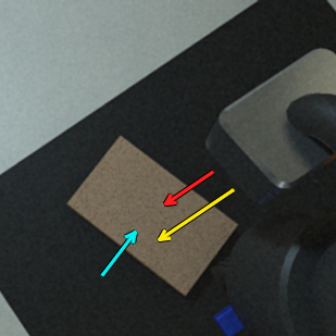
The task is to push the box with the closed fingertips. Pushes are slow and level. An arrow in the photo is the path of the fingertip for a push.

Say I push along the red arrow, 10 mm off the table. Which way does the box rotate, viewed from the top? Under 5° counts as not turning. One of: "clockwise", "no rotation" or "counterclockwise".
no rotation
